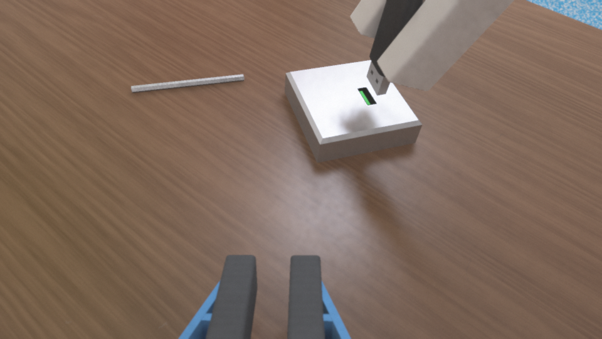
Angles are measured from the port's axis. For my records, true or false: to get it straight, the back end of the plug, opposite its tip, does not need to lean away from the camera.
False
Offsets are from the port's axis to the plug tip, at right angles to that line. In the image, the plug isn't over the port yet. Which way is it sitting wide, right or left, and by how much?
Right, 2.8 mm
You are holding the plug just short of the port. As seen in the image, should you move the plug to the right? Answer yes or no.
No
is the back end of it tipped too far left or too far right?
right
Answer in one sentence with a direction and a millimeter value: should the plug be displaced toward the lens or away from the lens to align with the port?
It should be displaced 4.7 mm away from the lens.
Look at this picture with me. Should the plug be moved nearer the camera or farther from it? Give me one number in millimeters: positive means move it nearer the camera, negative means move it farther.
-4.7 mm
